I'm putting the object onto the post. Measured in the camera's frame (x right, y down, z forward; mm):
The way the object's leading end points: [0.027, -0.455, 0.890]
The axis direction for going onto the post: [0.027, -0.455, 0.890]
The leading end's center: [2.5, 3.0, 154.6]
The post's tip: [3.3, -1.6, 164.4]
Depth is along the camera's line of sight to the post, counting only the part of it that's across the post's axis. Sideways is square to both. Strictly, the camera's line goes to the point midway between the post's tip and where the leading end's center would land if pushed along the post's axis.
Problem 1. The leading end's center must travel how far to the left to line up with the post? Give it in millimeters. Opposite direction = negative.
-1
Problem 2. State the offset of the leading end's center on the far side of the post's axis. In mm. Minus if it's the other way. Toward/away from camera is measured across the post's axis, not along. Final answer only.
0
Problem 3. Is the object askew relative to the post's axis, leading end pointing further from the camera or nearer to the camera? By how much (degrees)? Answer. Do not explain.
0 degrees
